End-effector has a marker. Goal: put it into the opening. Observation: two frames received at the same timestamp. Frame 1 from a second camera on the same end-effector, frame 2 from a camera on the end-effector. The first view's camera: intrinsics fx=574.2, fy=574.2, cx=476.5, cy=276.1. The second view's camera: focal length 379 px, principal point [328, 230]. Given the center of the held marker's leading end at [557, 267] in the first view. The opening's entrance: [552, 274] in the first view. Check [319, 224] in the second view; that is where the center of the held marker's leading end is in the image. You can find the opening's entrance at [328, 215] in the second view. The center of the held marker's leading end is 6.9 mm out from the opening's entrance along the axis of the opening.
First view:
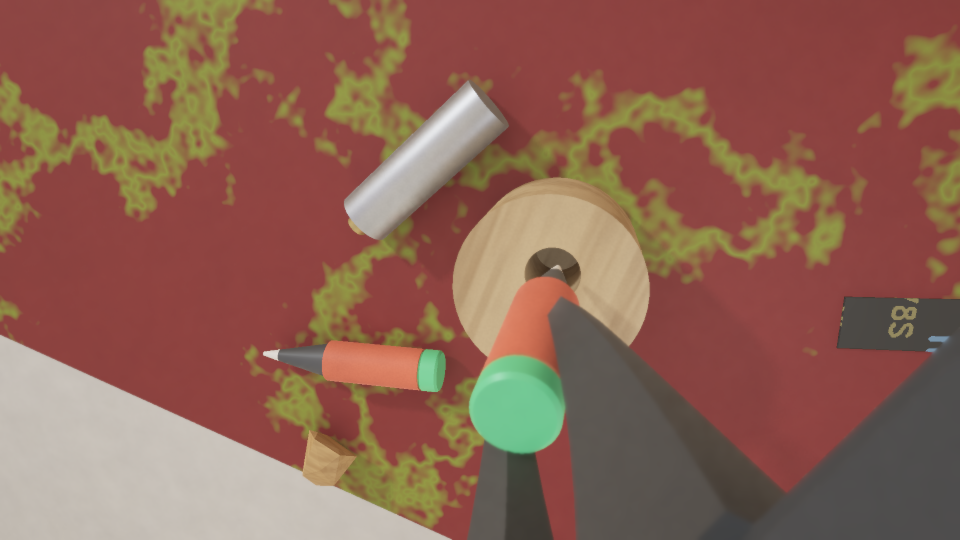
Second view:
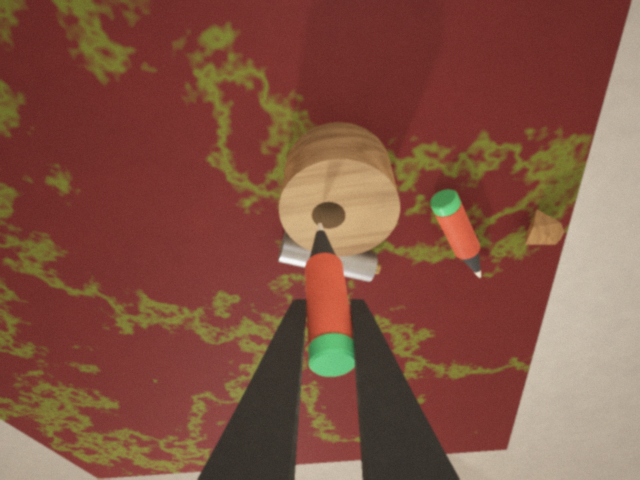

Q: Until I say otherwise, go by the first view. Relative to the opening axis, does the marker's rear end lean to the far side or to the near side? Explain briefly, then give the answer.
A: If it were straight, the marker would be seen about 16° from end-on
It's seen about 20° from end-on
Its rear end leans 20 - 16 = 4° to the far side, so its leading end points to the near side
Answer: far side
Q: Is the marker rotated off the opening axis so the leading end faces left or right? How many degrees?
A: 1° right
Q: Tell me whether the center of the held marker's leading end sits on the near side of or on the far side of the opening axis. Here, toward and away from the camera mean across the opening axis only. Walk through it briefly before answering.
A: The first view: leading end at [557, 267], opening at [552, 274]
The second view: leading end at [319, 224], opening at [328, 215]
Let g be the gap along the axis, d the offset away from the first view's camera, and s the offset to the right in the first view
s ≈ 1.2 mm
In the first view it looks -2.6 mm out along the axis: 0.29 g + 0.96 d - 0.01 s = -2.6
In the second view it looks 4.7 mm out along the axis: 0.61 g - 0.29 d - 0.74 s = 4.7
Solving: g = 6.9 mm, d = -4.8 mm
Answer: near side
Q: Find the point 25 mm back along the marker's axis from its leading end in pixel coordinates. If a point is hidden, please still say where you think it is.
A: [549, 296]
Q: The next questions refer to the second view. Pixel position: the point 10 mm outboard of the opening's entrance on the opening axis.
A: [328, 226]
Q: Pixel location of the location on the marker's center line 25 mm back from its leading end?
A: [322, 255]
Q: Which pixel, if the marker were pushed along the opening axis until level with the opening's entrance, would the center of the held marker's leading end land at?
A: [319, 216]
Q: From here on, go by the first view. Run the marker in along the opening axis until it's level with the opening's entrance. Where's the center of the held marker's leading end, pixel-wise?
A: [558, 262]
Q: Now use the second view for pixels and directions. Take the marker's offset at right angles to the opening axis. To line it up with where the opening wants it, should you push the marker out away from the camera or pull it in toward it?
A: Pull in
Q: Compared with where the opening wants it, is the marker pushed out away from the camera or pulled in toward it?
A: Pushed out
